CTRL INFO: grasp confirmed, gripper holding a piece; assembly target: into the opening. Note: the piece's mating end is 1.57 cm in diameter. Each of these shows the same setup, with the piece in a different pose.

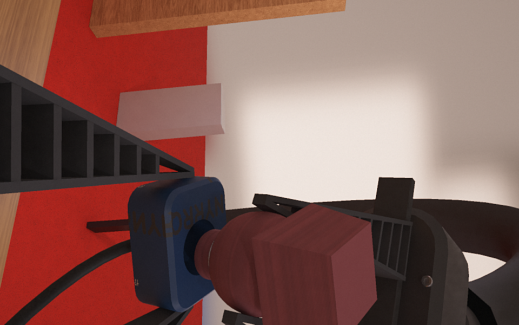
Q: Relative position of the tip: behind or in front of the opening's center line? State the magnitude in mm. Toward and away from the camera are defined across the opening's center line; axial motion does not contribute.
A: Behind, 1.1 mm
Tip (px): (211, 253)
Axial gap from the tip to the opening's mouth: 3.5 mm

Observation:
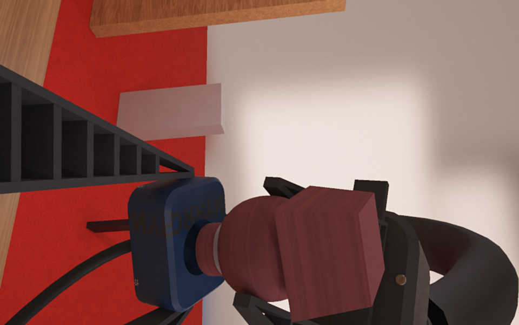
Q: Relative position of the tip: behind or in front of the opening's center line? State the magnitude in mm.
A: In front, 4.3 mm
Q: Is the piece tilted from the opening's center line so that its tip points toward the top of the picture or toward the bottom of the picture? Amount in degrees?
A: Down, 9 degrees
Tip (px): (209, 249)
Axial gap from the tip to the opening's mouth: 6.2 mm

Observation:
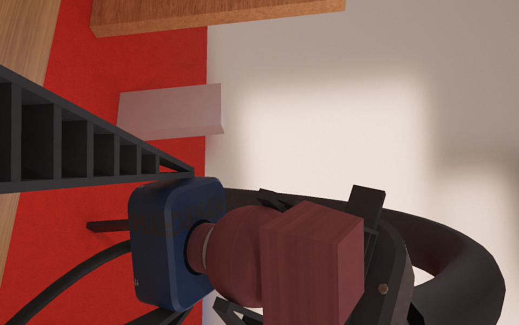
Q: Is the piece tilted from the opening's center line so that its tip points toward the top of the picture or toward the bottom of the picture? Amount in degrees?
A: 0 degrees
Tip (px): (201, 247)
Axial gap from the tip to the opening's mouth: 0.2 mm

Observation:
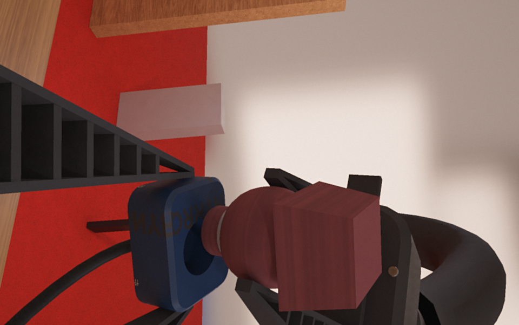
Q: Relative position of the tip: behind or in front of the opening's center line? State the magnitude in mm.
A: Behind, 0.4 mm
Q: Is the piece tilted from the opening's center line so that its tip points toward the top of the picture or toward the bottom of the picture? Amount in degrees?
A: 0 degrees
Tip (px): (215, 230)
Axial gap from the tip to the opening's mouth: 4.4 mm

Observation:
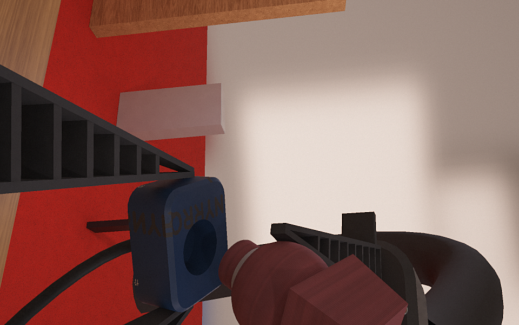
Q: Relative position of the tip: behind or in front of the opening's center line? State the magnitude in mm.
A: Behind, 3.8 mm
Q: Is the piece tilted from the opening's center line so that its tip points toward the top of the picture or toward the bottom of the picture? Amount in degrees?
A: Up, 20 degrees
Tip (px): (236, 261)
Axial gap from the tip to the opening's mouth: 11.5 mm

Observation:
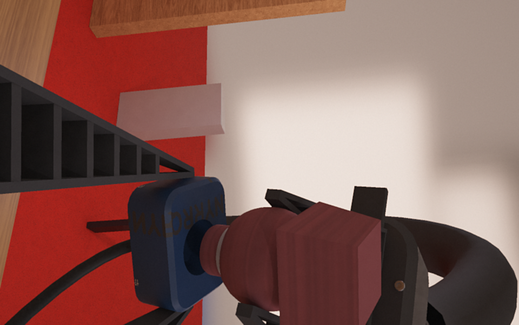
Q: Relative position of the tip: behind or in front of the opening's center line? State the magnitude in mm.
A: 0.0 mm
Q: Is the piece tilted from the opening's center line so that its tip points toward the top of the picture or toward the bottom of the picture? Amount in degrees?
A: 0 degrees
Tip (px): (213, 249)
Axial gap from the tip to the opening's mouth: 5.0 mm

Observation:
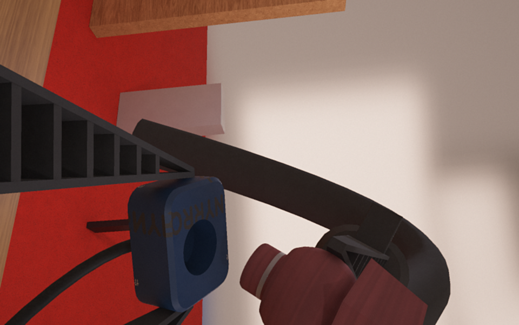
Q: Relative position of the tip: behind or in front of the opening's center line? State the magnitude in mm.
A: Behind, 5.8 mm
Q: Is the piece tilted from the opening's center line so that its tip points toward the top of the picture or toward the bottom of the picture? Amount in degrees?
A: Up, 21 degrees
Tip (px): (253, 264)
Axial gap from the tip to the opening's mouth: 16.8 mm
